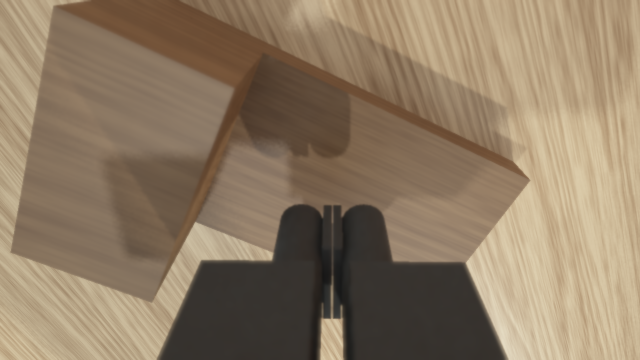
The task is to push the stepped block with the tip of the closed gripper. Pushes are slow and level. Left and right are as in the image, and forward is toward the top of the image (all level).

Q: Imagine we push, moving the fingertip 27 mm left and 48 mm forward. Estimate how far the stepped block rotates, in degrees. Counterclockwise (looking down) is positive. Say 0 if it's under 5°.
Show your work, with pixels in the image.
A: The push goes from (332, 238) to (211, 55).
In the image, it goes mostly up.
The center of mass is at (247, 161). Projected to the push's height, it's at (236, 185).
The push's line passes right of the center of mass.
Pushing up, right of the center of mass, turns it counterclockwise.
Answer: 15

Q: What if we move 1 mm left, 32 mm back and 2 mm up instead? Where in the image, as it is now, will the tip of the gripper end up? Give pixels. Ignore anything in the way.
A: (327, 329)

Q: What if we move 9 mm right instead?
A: (365, 239)

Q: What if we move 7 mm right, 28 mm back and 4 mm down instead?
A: (353, 308)

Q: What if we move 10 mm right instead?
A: (370, 238)
